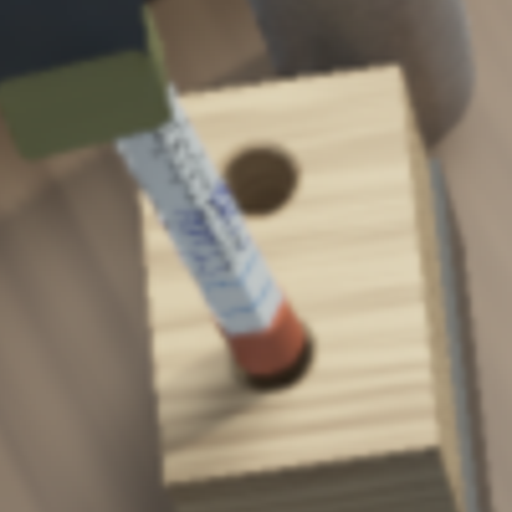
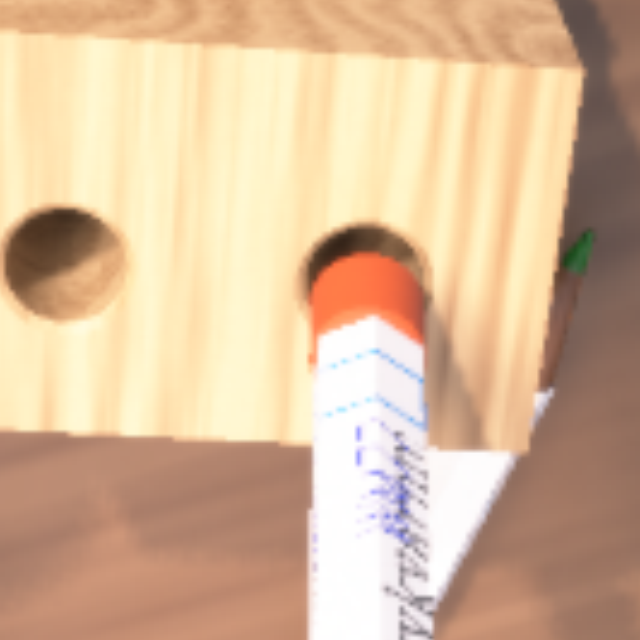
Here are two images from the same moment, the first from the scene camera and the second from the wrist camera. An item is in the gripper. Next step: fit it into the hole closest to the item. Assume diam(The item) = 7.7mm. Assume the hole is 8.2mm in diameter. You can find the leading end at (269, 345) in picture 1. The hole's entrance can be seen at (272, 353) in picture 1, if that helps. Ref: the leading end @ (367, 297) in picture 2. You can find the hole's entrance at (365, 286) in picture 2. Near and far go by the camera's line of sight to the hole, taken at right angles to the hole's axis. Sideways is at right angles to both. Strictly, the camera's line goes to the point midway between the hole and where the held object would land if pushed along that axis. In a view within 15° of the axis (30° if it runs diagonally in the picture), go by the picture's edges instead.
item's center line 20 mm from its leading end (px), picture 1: (215, 246)
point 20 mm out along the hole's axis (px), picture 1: (239, 264)
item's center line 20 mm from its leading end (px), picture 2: (368, 467)
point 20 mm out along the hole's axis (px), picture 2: (394, 425)
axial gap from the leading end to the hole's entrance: 1.8 mm
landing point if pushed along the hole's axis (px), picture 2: (364, 286)
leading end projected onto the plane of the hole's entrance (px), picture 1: (272, 353)
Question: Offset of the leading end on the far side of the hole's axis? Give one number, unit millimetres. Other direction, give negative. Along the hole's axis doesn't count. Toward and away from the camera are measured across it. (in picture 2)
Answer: 0.0
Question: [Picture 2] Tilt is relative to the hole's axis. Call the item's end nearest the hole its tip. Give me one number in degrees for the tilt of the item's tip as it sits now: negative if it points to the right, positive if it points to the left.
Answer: -6°
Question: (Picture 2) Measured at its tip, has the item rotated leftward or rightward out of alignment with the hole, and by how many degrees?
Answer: Rightward, 6°
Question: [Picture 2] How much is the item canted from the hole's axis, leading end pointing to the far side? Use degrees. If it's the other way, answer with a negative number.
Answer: -4
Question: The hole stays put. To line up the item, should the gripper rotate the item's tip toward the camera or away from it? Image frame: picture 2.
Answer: Rotate the tip 4° away from the camera.
